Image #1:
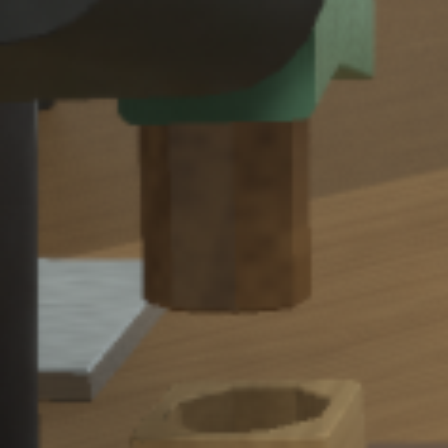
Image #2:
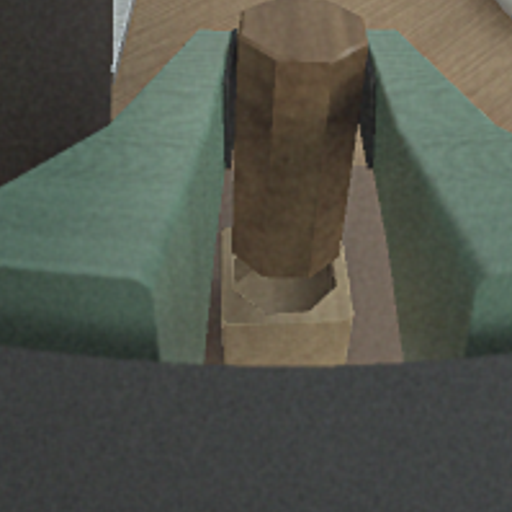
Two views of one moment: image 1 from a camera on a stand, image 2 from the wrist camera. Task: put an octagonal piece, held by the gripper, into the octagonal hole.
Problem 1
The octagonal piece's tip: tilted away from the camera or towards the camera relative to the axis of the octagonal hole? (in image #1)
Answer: Towards
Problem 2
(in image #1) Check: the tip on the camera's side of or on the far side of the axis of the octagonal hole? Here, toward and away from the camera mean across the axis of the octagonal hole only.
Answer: Camera's side
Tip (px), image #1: (227,301)
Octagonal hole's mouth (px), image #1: (247,408)
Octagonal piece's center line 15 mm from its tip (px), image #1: (225,191)
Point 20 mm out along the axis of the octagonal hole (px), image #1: (235,268)
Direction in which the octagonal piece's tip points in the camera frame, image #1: [-0.01, 0.96, 0.29]
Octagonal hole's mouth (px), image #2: (284,271)
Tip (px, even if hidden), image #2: (285,241)
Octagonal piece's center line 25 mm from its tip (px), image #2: (293,147)
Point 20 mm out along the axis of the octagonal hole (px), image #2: (286,214)
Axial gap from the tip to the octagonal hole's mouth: 16.6 mm
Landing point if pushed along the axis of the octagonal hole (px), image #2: (283,287)
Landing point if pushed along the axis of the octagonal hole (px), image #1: (237,417)
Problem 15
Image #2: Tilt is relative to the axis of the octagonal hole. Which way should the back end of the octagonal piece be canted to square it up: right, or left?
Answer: It should be canted left.
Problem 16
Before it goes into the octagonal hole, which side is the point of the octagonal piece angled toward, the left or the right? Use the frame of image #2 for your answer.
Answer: It's angled toward the left.
